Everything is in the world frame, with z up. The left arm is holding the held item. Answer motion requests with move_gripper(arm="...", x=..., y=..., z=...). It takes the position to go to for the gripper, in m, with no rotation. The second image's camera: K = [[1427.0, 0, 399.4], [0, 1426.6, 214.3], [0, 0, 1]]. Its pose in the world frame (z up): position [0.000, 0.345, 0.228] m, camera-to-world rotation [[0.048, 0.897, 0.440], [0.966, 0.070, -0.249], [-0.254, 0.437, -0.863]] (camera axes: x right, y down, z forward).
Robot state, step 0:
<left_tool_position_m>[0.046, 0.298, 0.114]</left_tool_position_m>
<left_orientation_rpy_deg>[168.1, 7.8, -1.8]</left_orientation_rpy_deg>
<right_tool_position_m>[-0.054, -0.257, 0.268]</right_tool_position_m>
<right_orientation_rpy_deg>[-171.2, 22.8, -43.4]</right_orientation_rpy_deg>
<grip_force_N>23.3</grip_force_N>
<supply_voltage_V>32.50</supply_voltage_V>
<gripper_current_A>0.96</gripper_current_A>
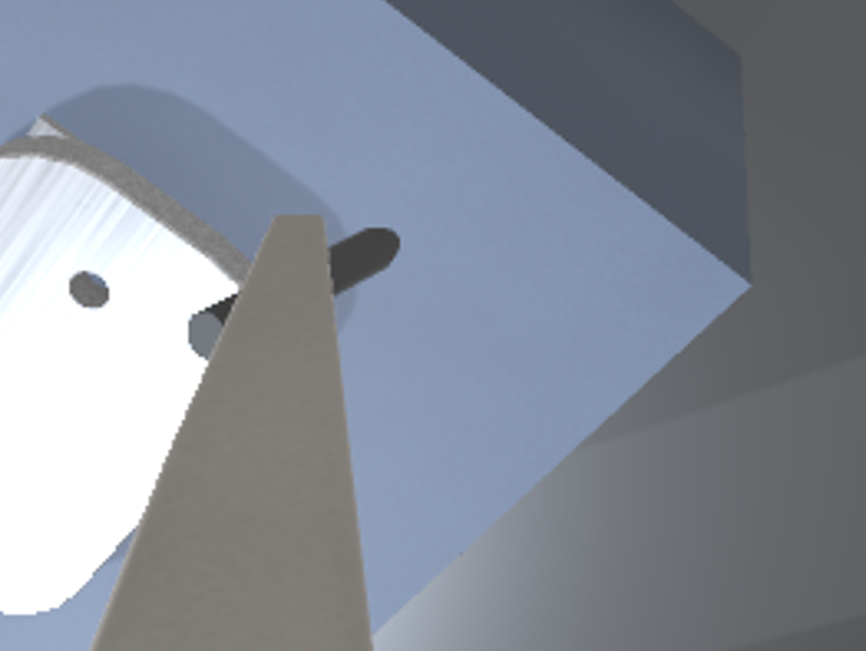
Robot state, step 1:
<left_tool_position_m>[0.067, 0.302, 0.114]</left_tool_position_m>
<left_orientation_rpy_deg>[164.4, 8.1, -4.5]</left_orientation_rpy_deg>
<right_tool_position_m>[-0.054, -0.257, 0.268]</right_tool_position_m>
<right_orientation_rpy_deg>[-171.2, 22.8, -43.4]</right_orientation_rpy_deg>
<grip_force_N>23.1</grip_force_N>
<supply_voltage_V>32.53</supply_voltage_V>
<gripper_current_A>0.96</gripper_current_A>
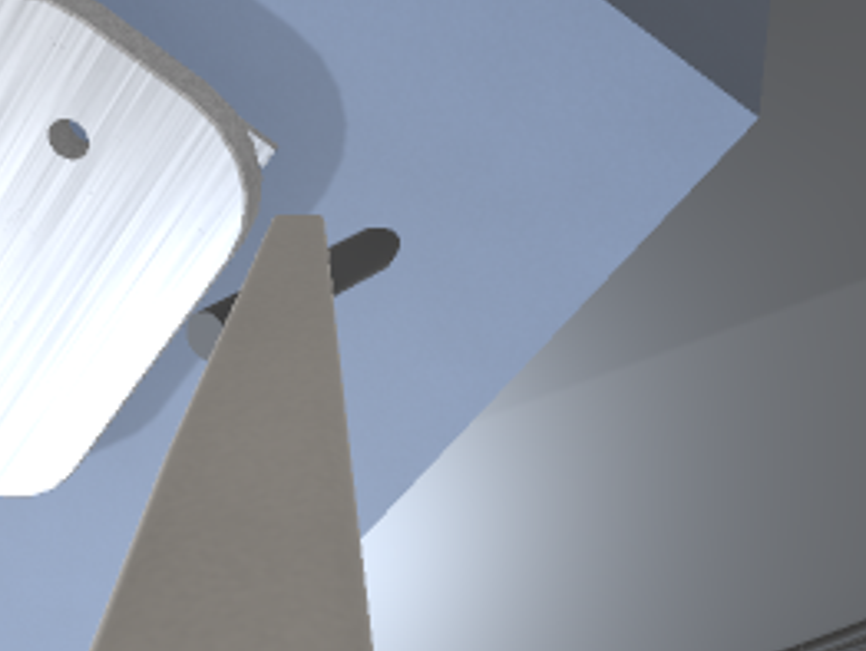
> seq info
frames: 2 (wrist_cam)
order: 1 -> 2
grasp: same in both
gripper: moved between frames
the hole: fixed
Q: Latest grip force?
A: 23.1 N
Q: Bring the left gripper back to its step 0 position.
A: move_gripper(arm="left", x=0.046, y=0.298, z=0.114)
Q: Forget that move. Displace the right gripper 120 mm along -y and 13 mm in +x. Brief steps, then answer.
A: Now at [-0.054, -0.257, 0.268]
Move by [0.013, -0.120, 0.000]
x: -0.054 + 0.013 = -0.041
y: -0.257 - 0.120 = -0.377
z: 0.268 + 0.000 = 0.268
So: move_gripper(arm="right", x=-0.041, y=-0.377, z=0.268)
